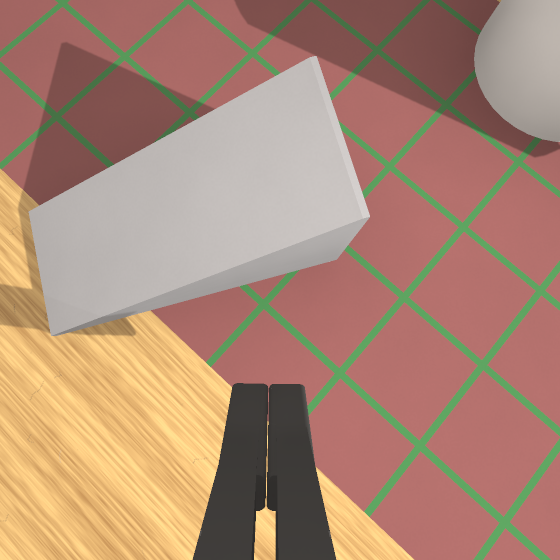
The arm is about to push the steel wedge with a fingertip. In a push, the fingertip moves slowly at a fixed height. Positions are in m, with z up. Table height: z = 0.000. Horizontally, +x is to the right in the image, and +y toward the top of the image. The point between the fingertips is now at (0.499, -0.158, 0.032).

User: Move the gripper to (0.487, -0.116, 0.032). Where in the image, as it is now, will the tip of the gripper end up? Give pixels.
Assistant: (228, 252)

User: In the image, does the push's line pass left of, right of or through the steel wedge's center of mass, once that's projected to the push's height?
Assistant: Through it

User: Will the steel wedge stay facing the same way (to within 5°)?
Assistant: Yes.
